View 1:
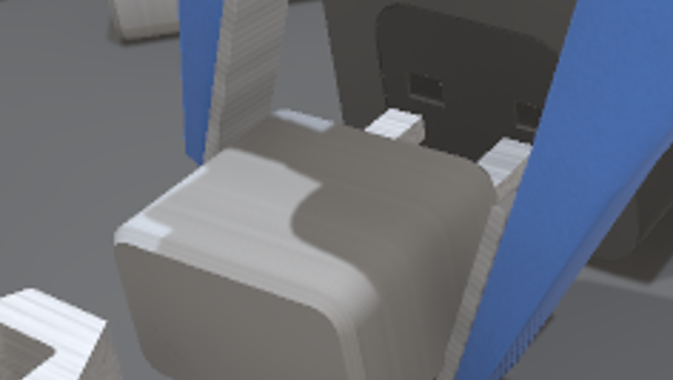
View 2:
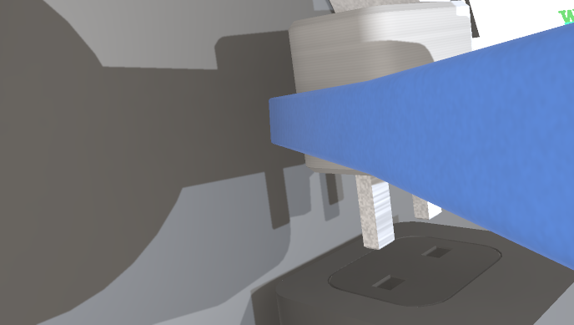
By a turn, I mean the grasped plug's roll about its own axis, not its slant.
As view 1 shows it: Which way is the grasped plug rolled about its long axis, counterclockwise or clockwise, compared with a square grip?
Counterclockwise
